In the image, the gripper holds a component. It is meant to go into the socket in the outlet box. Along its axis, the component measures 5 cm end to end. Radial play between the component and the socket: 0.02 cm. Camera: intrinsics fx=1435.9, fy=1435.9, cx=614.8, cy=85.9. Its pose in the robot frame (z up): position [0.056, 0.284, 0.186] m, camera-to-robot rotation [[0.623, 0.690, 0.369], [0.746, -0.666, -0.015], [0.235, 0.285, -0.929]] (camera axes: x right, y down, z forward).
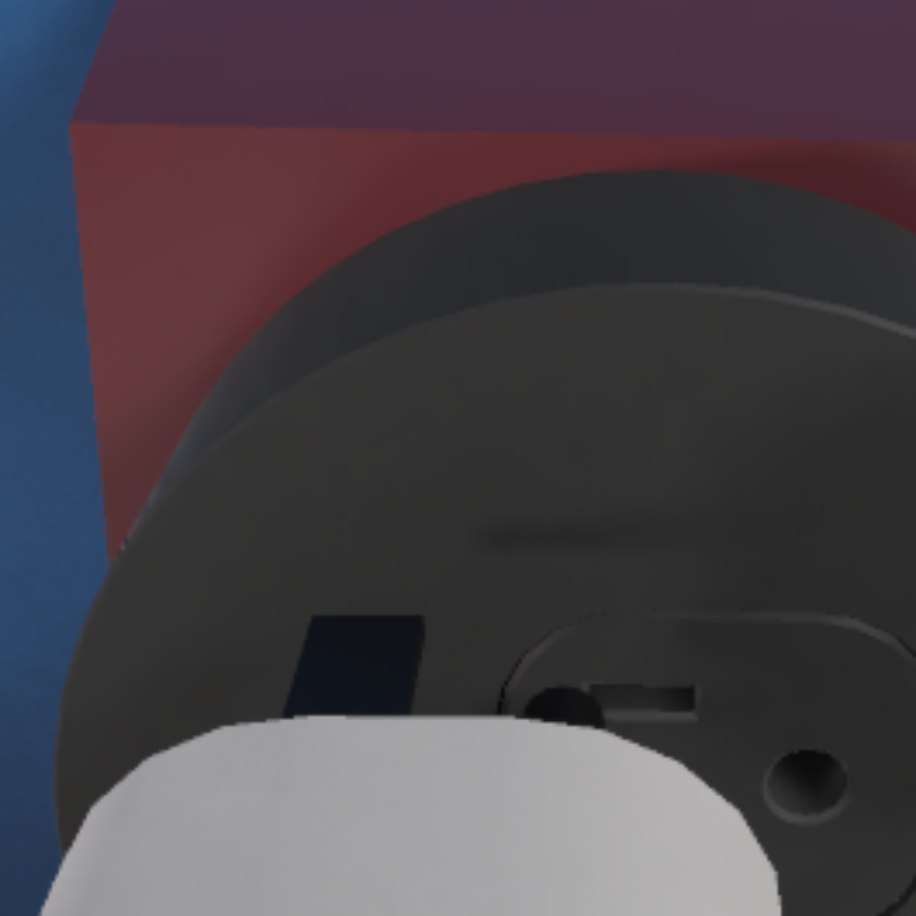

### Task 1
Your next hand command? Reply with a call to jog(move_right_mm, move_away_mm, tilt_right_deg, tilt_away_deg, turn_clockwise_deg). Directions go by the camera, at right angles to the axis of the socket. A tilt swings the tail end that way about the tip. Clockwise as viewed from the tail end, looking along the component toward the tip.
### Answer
jog(15.7, 11.0, 0, -2, 1)

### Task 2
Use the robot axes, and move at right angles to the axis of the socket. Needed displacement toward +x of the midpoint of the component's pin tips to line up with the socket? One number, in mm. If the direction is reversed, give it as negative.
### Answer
18.3

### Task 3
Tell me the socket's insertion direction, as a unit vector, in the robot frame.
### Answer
[0.16, 0.18, -0.97]

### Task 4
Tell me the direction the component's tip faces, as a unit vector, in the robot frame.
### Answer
[0.13, 0.20, -0.97]

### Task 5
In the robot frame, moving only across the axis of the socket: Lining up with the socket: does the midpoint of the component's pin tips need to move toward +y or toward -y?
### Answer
+y

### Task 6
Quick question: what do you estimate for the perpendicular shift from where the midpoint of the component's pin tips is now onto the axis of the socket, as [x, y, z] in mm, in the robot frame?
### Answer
[18.3, 4.4, 3.7]

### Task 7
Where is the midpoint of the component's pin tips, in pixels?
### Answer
(462, 712)

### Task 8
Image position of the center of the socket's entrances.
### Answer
(717, 785)

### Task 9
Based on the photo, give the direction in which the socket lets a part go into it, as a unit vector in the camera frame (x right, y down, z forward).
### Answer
[0.00, -0.29, 0.96]

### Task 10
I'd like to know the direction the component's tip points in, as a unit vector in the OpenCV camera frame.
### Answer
[0.00, -0.32, 0.95]

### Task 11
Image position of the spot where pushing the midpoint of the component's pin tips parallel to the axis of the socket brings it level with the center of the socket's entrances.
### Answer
(473, 638)

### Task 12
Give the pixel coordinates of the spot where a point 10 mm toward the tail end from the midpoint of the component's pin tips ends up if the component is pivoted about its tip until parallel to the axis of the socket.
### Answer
(443, 848)
